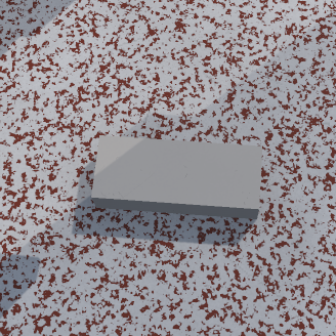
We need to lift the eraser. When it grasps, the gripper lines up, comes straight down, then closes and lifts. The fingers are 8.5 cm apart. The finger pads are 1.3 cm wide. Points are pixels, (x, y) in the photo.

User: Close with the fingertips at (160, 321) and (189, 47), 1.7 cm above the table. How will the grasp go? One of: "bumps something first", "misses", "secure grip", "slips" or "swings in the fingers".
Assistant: misses
